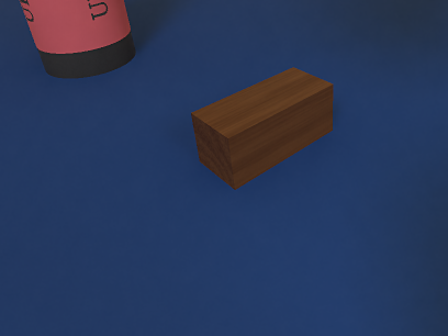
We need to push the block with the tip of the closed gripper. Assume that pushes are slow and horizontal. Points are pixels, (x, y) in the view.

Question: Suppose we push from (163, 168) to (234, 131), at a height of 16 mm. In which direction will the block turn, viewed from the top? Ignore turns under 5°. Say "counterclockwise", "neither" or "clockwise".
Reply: neither
